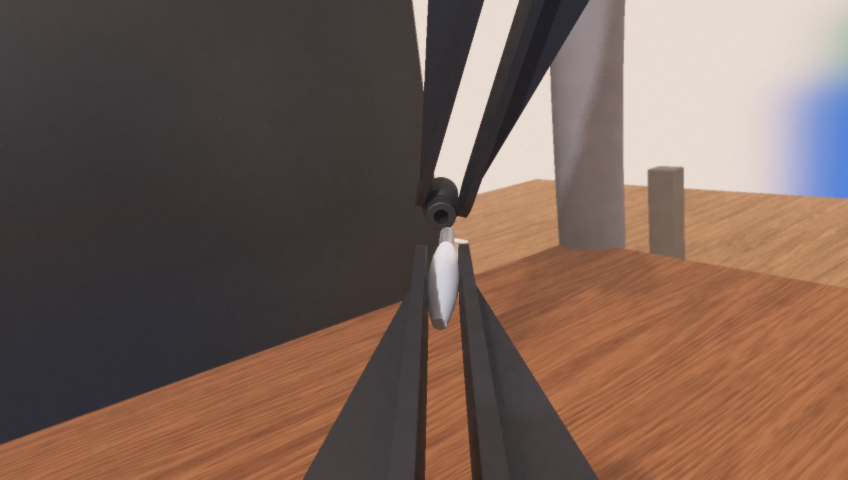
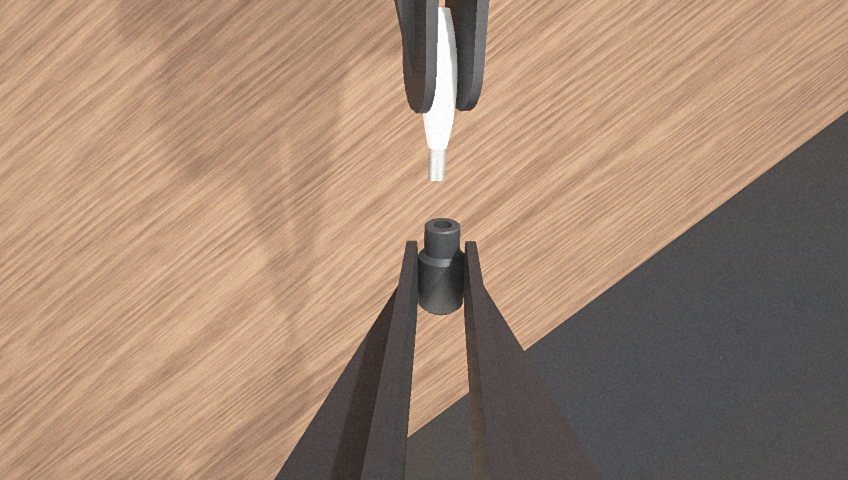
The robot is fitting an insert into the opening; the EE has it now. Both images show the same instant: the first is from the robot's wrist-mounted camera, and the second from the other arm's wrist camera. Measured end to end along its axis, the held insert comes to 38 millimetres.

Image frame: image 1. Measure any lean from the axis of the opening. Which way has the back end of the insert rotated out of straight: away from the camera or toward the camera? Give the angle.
Away from the camera, 11°

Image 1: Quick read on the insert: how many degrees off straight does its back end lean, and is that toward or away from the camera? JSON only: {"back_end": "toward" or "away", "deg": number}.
{"back_end": "away", "deg": 11}

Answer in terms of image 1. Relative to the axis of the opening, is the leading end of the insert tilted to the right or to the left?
right
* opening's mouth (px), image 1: [441, 216]
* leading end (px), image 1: [447, 232]
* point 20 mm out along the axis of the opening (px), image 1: [441, 242]
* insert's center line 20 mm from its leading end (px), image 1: [443, 275]
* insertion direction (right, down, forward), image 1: [0.02, -0.39, 0.92]
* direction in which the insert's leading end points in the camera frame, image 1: [0.08, -0.56, 0.83]
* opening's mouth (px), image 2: [442, 224]
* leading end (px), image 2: [436, 179]
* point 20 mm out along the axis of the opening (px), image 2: [444, 146]
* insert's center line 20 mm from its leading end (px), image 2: [439, 93]
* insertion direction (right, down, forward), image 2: [-0.01, 0.90, 0.45]
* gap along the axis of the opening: 11.8 mm
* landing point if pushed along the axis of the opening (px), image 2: [435, 224]
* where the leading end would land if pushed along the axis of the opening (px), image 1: [446, 218]

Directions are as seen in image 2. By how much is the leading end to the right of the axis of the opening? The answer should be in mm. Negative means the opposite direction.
-1.8

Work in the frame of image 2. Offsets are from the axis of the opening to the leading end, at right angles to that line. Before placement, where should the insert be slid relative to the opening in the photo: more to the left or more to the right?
It should be slid more to the right.
